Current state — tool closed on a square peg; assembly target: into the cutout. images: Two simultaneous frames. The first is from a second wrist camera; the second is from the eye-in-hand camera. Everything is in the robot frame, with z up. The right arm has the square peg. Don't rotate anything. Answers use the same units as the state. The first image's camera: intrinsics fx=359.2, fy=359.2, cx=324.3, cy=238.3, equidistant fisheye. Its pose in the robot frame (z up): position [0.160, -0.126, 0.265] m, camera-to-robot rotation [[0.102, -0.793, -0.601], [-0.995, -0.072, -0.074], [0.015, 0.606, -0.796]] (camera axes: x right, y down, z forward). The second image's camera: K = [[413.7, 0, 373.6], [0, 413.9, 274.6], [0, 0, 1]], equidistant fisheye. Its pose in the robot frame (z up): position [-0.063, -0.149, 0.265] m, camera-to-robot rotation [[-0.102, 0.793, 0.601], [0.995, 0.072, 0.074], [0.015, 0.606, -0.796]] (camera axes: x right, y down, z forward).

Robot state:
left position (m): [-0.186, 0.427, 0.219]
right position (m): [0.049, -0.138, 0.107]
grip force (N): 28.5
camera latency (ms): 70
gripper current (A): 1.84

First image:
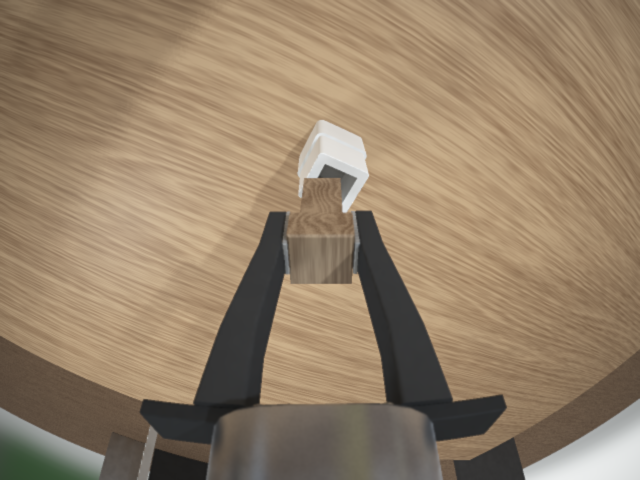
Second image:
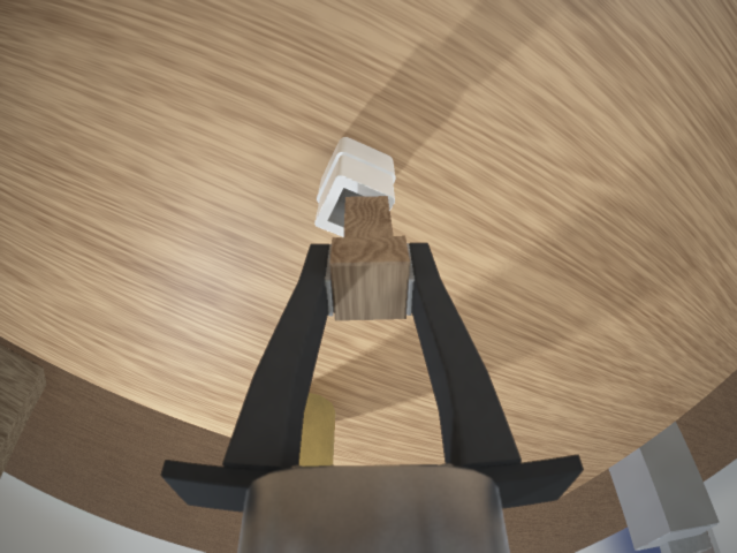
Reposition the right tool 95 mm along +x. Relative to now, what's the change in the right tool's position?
[0.095, 0.000, 0.000]

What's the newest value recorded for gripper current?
1.84 A
